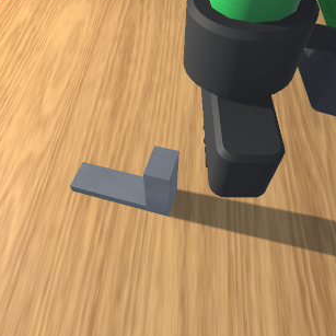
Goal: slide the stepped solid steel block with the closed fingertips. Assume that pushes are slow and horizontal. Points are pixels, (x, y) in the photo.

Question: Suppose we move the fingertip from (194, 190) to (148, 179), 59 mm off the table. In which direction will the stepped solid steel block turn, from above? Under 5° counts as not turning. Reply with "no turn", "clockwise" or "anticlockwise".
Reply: clockwise
